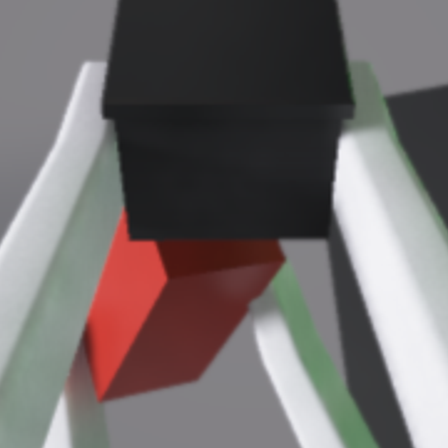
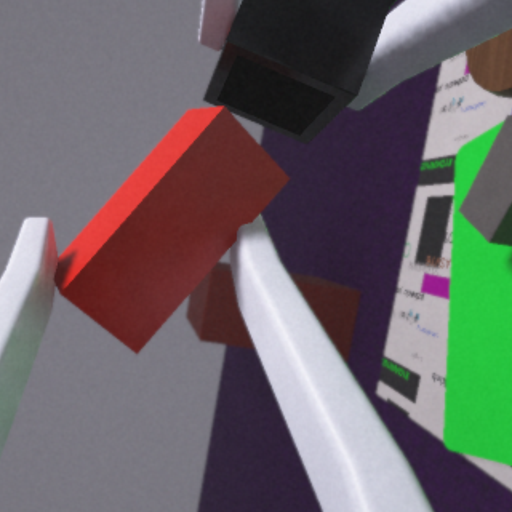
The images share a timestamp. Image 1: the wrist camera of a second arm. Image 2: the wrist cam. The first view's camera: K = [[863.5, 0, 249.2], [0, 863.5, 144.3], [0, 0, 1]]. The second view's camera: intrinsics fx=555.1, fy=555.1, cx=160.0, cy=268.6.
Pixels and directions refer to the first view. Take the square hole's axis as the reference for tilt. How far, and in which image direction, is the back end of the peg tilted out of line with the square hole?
19° to the left
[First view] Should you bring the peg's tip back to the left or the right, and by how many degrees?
The left, 19°
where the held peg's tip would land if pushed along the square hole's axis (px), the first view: (206, 162)
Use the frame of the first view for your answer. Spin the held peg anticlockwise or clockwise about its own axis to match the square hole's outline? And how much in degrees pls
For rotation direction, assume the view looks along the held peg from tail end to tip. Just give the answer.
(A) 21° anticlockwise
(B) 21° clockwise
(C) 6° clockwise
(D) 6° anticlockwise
A
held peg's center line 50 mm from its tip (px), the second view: (120, 275)
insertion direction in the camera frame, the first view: [0.01, -0.74, -0.67]
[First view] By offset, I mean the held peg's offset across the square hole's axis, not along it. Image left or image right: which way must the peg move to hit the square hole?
Image right
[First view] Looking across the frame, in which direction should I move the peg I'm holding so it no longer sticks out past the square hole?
To the right.
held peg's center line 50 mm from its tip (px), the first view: (147, 321)
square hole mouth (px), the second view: (271, 98)
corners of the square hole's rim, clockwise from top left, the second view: (237, 54), (336, 97), (299, 135), (216, 100)
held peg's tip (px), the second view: (236, 142)
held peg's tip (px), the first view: (208, 213)
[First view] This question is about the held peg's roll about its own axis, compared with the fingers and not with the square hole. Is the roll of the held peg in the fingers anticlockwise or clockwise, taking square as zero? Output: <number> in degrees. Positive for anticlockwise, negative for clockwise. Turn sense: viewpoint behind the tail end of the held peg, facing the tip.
-21
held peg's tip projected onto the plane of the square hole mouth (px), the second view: (254, 97)
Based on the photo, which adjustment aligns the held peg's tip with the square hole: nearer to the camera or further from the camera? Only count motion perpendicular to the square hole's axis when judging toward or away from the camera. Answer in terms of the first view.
nearer
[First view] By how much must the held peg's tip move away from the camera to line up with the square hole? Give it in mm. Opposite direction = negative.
-3
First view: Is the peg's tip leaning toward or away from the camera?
It's leaning toward the camera.
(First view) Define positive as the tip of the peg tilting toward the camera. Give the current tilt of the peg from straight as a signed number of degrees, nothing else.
9
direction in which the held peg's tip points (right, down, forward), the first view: [0.34, -0.60, -0.72]
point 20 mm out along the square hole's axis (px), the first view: (228, 240)
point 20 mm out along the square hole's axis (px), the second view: (246, 162)
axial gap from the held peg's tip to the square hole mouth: 15 mm
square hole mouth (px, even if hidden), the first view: (228, 172)
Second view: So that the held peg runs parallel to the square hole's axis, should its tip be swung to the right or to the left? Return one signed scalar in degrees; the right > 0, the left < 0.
-20
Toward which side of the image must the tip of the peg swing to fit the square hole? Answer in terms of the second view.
Left
